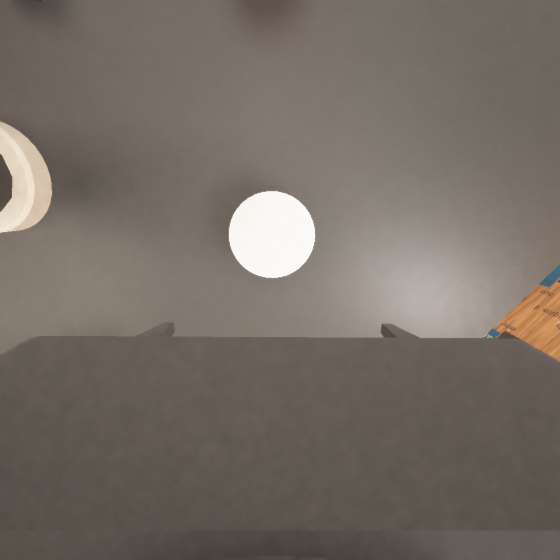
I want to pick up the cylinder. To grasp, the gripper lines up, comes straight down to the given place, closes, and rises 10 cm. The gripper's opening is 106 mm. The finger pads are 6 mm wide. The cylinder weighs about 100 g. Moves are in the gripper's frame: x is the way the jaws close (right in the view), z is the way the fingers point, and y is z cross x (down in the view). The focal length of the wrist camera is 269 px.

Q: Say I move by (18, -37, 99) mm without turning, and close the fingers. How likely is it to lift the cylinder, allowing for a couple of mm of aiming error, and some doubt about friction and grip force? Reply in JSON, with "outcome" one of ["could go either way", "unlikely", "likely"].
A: {"outcome": "unlikely"}

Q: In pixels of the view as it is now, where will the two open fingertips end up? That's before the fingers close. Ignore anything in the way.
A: (236, 232) and (363, 233)
